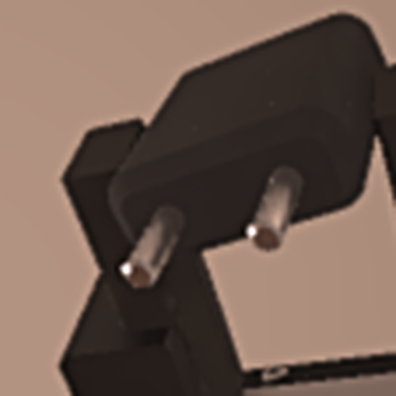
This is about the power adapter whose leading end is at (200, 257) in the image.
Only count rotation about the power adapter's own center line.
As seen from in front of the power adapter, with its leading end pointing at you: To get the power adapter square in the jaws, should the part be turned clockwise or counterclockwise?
clockwise
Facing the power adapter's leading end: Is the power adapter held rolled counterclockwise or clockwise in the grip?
counterclockwise
